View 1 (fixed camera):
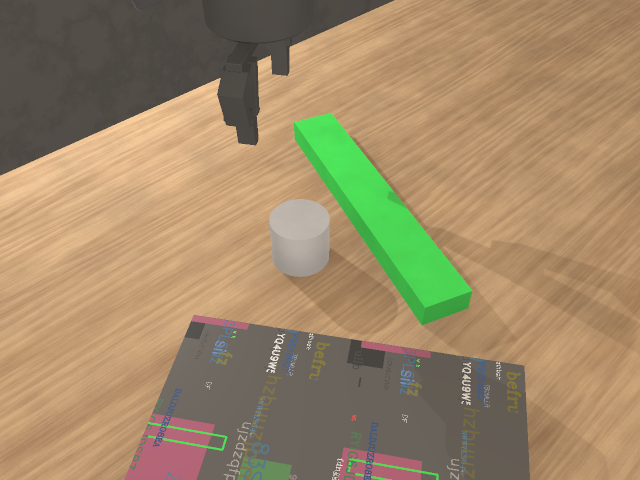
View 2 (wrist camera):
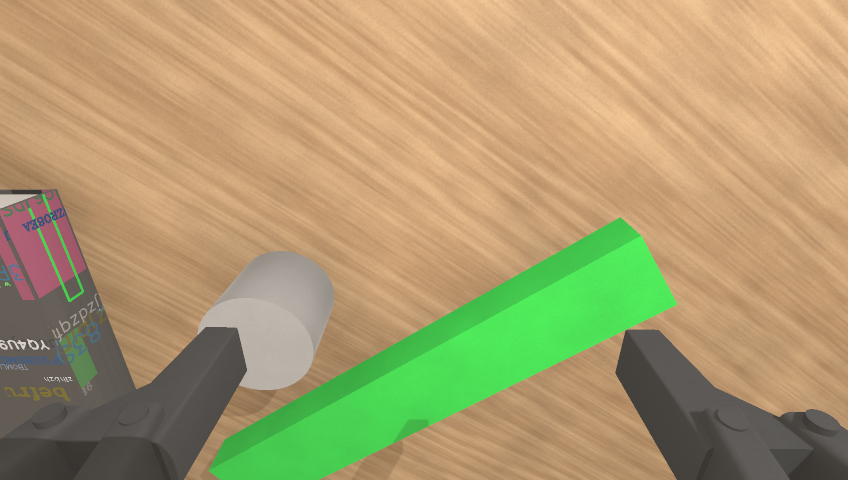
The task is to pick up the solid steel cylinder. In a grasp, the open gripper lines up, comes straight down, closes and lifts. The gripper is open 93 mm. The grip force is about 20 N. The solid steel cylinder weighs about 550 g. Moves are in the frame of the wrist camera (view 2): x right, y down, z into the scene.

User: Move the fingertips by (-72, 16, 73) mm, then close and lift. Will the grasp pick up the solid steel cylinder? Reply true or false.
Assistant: true

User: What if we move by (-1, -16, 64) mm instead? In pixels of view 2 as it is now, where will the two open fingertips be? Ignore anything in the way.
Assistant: (310, 268) and (542, 269)

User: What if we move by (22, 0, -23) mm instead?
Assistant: (305, 383) and (794, 386)

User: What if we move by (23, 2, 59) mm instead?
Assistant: (366, 315) and (606, 316)
